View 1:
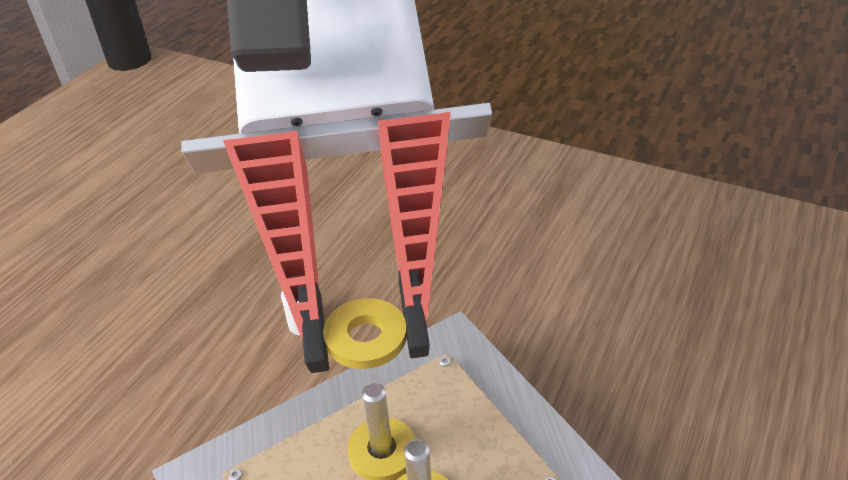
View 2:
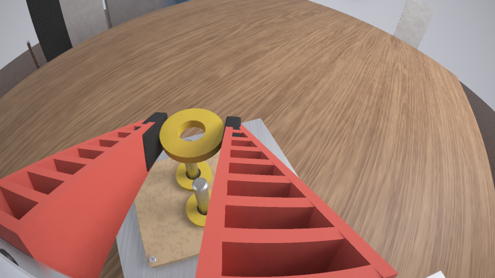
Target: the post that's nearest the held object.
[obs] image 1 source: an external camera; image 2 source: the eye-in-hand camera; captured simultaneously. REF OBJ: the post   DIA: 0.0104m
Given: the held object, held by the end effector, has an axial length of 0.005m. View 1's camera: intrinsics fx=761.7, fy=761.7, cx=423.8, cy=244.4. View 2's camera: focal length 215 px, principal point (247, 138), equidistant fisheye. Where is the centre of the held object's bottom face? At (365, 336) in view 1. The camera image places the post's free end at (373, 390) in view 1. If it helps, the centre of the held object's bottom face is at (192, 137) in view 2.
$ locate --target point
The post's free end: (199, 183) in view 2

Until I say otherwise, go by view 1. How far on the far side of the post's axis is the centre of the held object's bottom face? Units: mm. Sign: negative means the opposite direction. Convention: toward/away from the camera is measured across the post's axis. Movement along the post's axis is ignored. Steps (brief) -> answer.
View 1: bottom at (365, 336), post at (373, 390)
View 2: bottom at (192, 137), post at (199, 183)
Let g be the gap along the axis, d the offset away from view 1's camera, and s the offset to the right in view 1
s ≈ 0.1 mm
In view 1 it looks 21.3 mm out along the axis: 0.61 g + 0.79 d = 21.3
In view 2 it looks 23.6 mm out along the axis: 0.48 g - 0.84 d + 0.26 s = 23.6
Solving: g = 41.0 mm, d = -4.7 mm
=> -4.7
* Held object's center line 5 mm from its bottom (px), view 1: (364, 328)
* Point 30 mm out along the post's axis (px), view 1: (366, 345)
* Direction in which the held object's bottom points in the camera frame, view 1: [0.03, 0.74, 0.67]
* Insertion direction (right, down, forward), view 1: [0.05, 0.74, 0.67]
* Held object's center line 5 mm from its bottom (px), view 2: (191, 130)
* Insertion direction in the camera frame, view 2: [-0.08, 0.64, 0.76]
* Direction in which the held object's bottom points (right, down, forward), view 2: [-0.07, 0.65, 0.76]
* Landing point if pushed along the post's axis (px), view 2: (200, 177)
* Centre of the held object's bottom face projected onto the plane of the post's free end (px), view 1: (375, 399)
